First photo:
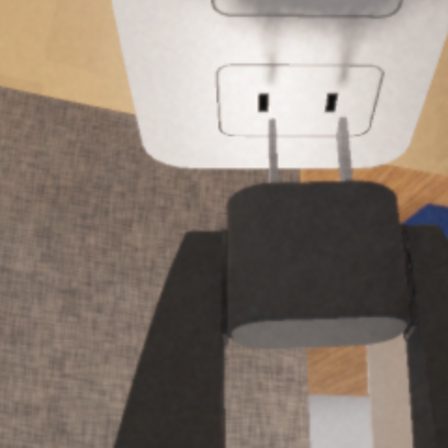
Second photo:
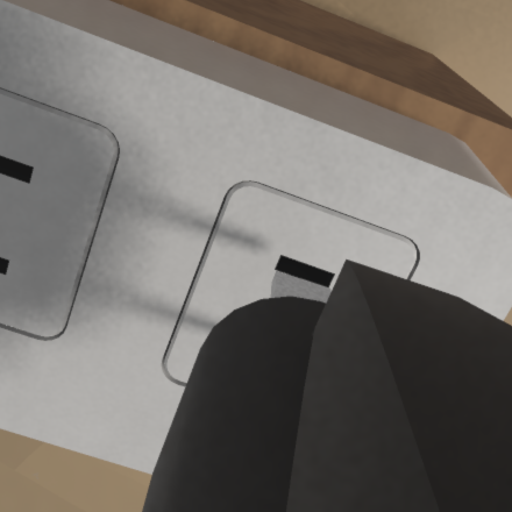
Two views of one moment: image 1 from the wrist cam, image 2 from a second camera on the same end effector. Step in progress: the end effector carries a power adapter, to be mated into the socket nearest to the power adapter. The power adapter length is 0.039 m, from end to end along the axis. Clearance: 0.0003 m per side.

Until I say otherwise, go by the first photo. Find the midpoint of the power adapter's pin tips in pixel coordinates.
[306, 125]
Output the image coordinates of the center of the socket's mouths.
[297, 103]
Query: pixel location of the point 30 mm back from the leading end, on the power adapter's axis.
[316, 281]
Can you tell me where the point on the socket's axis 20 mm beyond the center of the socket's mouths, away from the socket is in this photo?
[301, 198]
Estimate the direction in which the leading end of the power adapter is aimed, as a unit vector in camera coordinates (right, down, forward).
[-0.03, -0.83, 0.56]
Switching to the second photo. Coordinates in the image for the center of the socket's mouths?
[285, 314]
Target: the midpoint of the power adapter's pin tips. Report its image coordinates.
[281, 329]
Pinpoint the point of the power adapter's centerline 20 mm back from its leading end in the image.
[276, 476]
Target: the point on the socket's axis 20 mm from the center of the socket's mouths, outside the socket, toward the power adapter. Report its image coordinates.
[279, 440]
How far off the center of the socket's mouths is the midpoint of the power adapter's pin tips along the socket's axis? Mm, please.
6 mm
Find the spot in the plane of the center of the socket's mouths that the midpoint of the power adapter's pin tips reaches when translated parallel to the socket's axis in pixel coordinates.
[282, 302]
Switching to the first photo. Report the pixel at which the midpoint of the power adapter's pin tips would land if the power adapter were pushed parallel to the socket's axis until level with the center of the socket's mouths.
[305, 100]
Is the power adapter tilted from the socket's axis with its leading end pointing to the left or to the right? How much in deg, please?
Left, 1°
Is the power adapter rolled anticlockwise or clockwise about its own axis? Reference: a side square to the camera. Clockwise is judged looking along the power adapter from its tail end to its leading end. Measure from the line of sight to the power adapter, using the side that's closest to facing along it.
Clockwise
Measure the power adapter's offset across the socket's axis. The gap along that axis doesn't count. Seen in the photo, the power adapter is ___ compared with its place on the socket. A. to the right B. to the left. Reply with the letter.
A
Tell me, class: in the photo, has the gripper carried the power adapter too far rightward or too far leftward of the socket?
It has carried it too far rightward.
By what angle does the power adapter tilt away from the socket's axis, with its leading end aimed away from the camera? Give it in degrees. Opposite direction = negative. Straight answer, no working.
-1
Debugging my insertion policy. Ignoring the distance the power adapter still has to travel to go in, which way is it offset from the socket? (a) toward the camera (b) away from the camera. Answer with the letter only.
a
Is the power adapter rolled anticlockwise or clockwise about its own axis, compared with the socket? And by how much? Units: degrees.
Anticlockwise, 1°
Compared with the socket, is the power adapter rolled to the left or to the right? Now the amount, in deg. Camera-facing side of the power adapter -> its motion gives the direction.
Left, 1°
